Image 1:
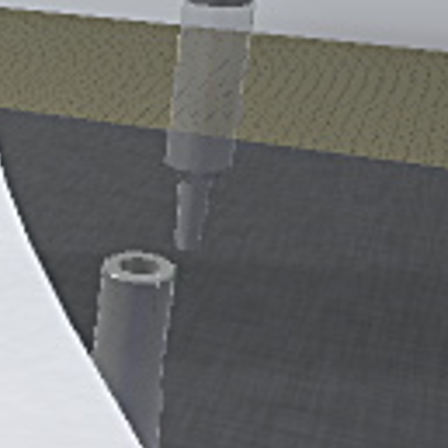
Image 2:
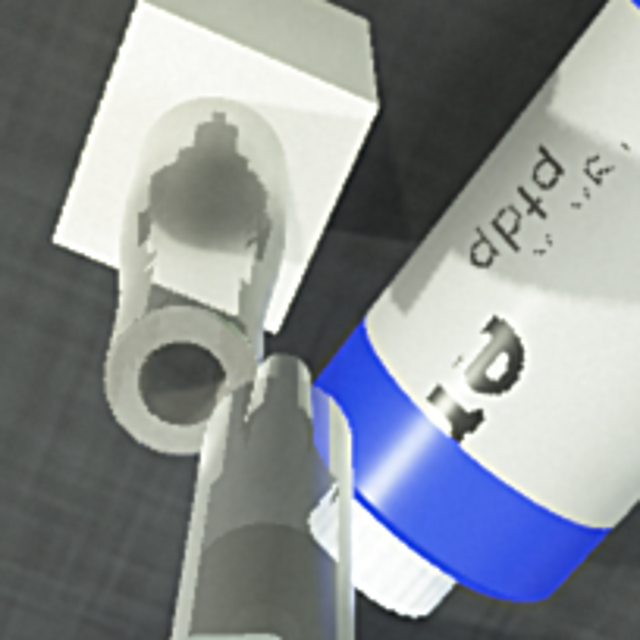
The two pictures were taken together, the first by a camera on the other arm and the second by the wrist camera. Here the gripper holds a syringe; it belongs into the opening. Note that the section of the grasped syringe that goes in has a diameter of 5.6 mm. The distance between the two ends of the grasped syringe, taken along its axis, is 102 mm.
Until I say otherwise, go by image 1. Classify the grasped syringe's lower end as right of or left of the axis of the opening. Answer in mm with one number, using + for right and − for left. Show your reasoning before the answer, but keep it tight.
Leading end at [187, 245], opening at [139, 265]
Gap along the axis ≈ 3.4 mm
Pushed straight in, it lands at [184, 262]
Its miss has a component of 44.0 px right
Scale that way ≈ 5.35 px/mm
Offset = 44.0 / 5.35 = 8.2 mm
=> 8.2
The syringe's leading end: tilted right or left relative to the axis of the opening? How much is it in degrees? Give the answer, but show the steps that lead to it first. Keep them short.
Leading end at [187, 245]
30 mm back along its center line: [209, 76]
If it were straight, that would be at [213, 77]
The difference has a component of 4.2 px left
At about 5.98 px/mm, that's 4.2 / 5.98 = 0.7 mm
Its rear end leans asin(0.7 / 30) = 1° that way, so its leading end points right
=> 1° right
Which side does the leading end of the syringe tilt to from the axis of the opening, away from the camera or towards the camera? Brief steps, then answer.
If it were straight, the syringe would be seen about 68° from end-on
It's seen about 70° from end-on
Its rear end leans 70 - 68 = 2° away from the camera, so its leading end points towards the camera
=> Towards
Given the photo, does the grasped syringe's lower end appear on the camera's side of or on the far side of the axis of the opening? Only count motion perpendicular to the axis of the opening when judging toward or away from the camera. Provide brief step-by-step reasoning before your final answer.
Image 1: leading end at [187, 245], opening at [139, 265]
Image 2: leading end at [282, 379], opening at [182, 384]
Let g be the gap along the axis, d the offset away from image 1's camera, and s the offset to the right in image 1
s ≈ 8.2 mm
In image 1 it looks 4.5 mm out along the axis: 0.92 g + 0.39 d - 0.01 s = 4.5
In image 2 it looks -1.6 mm out along the axis: 0.38 g - 0.92 d + 0.05 s = -1.6
Solving: g = 3.5 mm, d = 3.6 mm
=> Far side
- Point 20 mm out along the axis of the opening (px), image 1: [153, 159]
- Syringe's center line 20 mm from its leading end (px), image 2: [275, 470]
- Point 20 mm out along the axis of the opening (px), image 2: [168, 481]
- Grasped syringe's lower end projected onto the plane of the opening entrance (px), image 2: [283, 364]
